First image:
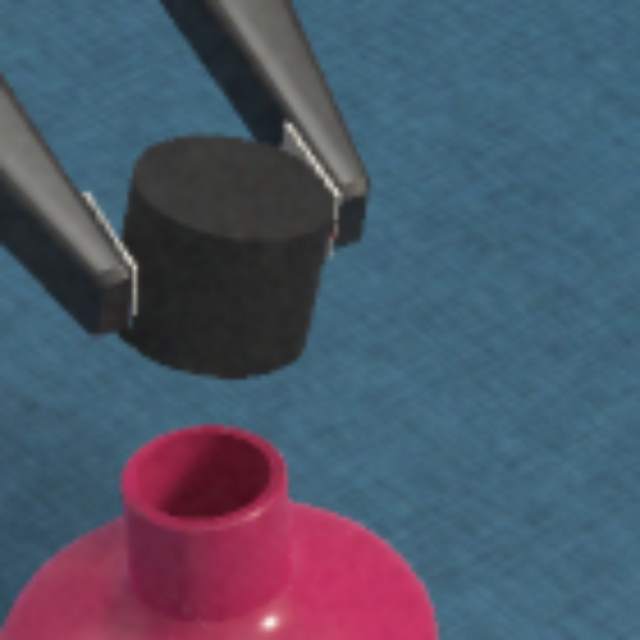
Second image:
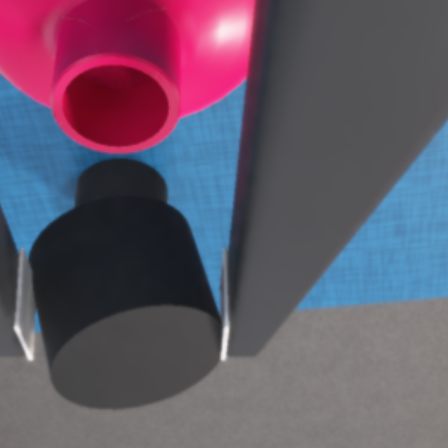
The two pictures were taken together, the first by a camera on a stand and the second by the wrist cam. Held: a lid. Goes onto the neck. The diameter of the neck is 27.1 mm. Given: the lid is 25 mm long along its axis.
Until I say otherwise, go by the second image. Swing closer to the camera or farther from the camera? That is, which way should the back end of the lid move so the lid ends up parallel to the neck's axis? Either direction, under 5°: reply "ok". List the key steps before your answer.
If it were straight, the lid would be seen about 50° from end-on
It's seen about 51° from end-on
Its back end leans 51 - 50 = 1° farther from the camera, so its leading end points closer to the camera
So: ok

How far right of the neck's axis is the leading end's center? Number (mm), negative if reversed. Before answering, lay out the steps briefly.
Leading end at [110, 252], neck at [115, 107]
Gap along the axis ≈ 34.5 mm
Pushed straight on, it lands at [118, 128]
Its miss has a component of 3.7 px right
Scale that way ≈ 4.78 px/mm
Offset = 3.7 / 4.78 = 0.8 mm
So: 0.8

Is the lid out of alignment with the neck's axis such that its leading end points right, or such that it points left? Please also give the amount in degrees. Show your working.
Leading end at [110, 252]
20 mm back along its center line: [133, 337]
If it were straight, that would be at [106, 338]
The difference has a component of 27.5 px right
At about 5.6 px/mm, that's 27.5 / 5.6 = 4.9 mm
Its back end leans asin(4.9 / 20) = 14° that way, so its leading end points left
So: 14° left

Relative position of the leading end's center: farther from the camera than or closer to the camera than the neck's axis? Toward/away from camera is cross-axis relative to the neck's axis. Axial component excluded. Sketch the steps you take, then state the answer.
The second image: leading end at [110, 252], neck at [115, 107]
The first image: leading end at [207, 323], neck at [203, 475]
Let g be the gap along the axis, d the offset away from the second image's camera, and s the offset to the right in the second image
s ≈ 0.8 mm
In the second image it looks 27.1 mm out along the axis: 0.66 g + 0.75 d = 27.1
In the first image it looks 23.5 mm out along the axis: 0.78 g - 0.6 d + 0.21 s = 23.5
Solving: g = 34.4 mm, d = 5.9 mm
So: farther
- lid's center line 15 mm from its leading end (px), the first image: [223, 242]
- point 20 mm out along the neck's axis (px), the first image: [195, 378]
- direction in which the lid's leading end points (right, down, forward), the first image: [-0.21, 0.87, 0.44]
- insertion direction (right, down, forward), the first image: [0.01, 0.84, 0.54]
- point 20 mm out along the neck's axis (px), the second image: [111, 176]
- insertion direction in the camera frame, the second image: [0.00, -0.79, 0.61]
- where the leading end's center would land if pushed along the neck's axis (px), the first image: [221, 493]

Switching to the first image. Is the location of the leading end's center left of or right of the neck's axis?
right
